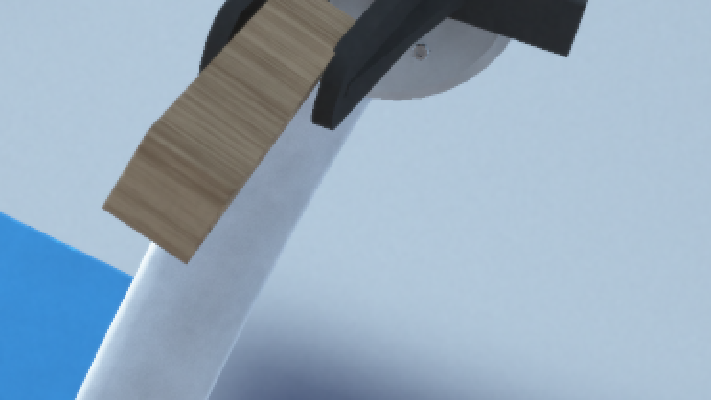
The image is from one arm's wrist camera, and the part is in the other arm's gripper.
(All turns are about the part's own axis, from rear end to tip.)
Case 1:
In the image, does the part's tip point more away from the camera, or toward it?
Toward

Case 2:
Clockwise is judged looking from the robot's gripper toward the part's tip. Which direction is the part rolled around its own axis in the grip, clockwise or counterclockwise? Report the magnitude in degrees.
16° counterclockwise
